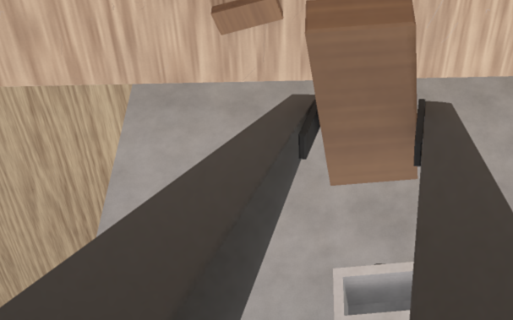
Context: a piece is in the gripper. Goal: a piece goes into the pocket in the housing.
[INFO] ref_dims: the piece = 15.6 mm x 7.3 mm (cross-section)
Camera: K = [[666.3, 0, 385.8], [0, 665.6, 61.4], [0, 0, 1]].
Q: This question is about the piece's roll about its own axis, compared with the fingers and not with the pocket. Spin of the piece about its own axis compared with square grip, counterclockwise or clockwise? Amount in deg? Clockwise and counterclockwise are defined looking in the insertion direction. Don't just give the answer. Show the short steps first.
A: Across its leading end, its midline runs from [330, 170] to [415, 163]
Square in the fingers, that would run from [330, 165] to [415, 169]
So it's rolled about 9° counterclockwise
Answer: 9 degrees counterclockwise
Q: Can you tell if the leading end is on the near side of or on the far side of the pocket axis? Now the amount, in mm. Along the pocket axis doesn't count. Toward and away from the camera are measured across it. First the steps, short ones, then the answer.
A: Leading end at [373, 167], pocket at [383, 292]
Gap along the axis ≈ 28.7 mm
Pushed straight in, it lands at [378, 238]
Its miss has a component of 54.0 px to the far side
Scale that way ≈ 4.57 px/mm
Offset = 54.0 / 4.57 = 11.8 mm
Answer: 11.8 mm to the far side
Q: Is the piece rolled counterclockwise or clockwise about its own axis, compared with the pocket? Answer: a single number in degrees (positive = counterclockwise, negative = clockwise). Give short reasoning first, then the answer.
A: Across its leading end, its midline runs from [330, 170] to [415, 163]
Matched to the pocket, that would run from [330, 170] to [415, 163]
So it's rolled about 0°
Answer: 0
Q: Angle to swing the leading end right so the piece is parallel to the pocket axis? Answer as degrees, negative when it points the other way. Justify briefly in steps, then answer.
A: Leading end at [373, 167]
30 mm back along its center line: [362, 47]
If it were straight, that would be at [365, 58]
The difference has a component of 1.7 px left
At about 6.7 px/mm, that's 1.7 / 6.7 = 0.3 mm
Its tail end leans asin(0.3 / 30) = 1° that way, so its leading end points right
Answer: -1
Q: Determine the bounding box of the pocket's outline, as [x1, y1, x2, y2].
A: [342, 270, 425, 315]
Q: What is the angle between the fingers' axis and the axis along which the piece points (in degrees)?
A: 64
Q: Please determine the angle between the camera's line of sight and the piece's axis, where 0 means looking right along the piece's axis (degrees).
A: 37
